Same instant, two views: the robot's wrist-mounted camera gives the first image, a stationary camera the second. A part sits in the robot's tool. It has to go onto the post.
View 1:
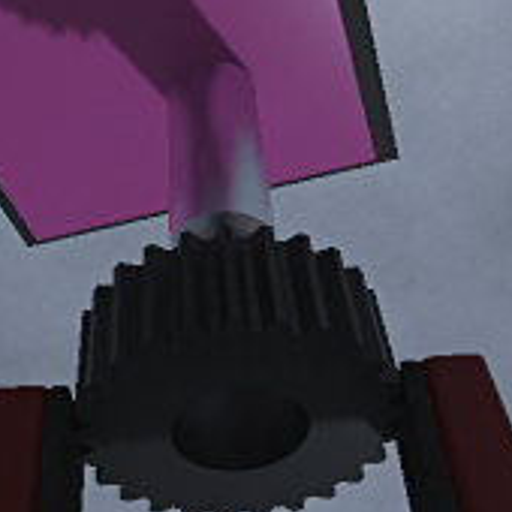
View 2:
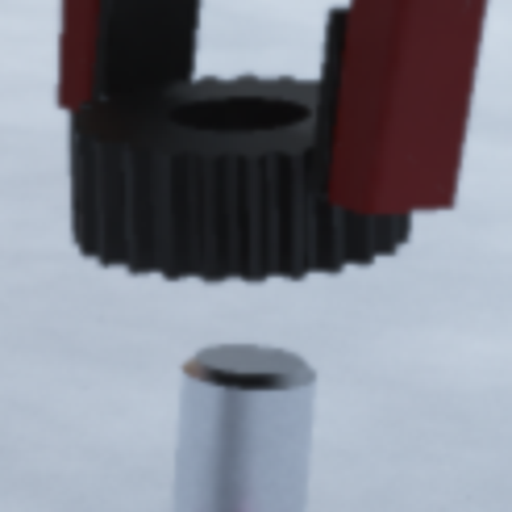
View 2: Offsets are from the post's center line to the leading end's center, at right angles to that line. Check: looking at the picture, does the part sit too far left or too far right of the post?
Too far left

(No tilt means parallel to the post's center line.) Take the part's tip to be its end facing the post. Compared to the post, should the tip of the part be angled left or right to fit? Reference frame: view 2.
Left.

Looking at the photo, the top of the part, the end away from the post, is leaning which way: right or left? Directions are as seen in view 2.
left

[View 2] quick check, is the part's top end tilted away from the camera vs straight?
no

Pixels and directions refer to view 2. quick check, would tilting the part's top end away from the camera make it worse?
no

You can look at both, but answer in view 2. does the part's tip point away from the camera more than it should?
yes

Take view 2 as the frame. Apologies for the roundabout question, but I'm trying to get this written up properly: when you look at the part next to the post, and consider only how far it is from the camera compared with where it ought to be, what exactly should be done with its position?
Move it farther from the camera

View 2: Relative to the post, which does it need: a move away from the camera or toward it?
away

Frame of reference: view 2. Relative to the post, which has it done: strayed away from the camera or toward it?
toward
